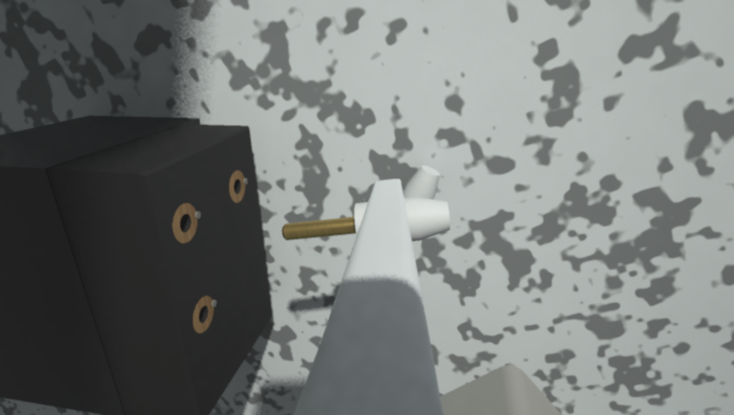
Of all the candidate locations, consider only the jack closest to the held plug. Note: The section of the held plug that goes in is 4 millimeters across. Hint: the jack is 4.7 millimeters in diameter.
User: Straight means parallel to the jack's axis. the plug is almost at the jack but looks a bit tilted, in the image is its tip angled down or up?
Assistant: its tip is angled down.
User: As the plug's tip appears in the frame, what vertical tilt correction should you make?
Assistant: Tip tilted up
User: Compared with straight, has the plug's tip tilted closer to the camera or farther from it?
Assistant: Closer to the camera.
